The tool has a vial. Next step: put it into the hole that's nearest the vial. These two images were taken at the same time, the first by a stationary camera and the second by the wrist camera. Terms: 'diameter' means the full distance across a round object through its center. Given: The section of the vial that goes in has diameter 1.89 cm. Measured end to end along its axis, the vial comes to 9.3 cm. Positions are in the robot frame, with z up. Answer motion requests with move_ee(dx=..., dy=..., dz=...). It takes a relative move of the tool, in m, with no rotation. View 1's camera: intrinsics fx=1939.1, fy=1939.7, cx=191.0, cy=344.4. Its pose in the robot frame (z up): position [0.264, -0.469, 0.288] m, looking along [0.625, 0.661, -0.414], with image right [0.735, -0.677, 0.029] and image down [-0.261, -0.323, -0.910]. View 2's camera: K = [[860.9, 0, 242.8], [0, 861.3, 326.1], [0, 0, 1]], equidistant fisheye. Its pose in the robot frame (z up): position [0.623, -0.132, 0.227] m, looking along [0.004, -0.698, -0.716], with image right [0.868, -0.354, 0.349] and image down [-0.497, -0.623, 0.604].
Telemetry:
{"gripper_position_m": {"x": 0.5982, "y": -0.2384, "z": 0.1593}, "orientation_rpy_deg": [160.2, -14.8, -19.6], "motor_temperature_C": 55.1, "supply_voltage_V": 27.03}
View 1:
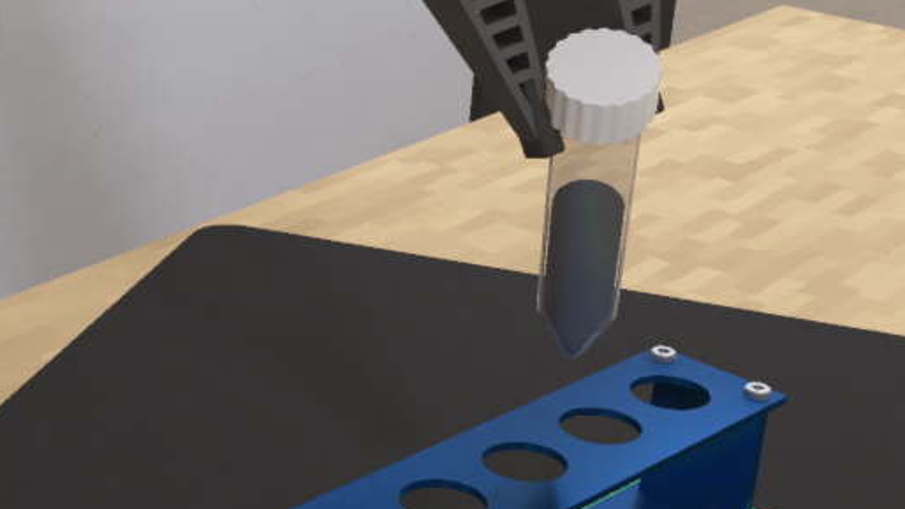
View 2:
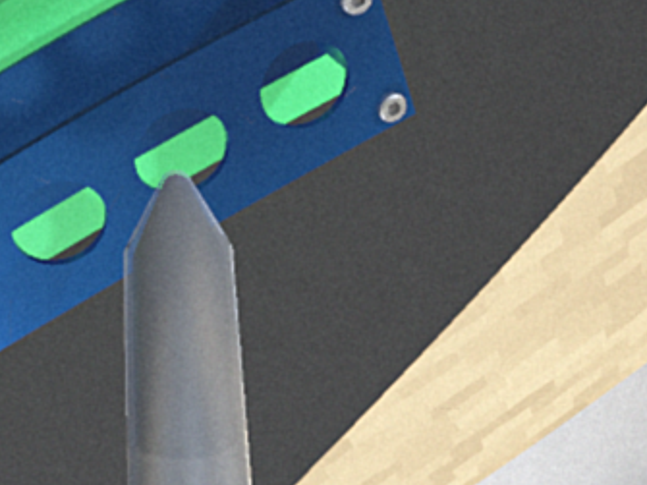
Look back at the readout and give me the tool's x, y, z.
{"x": 0.5982, "y": -0.2384, "z": 0.1593}
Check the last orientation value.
[160.2, -14.8, -19.6]
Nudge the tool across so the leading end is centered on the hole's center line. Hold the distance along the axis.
move_ee(dx=0.0043, dy=-0.0080, dz=0.0000)
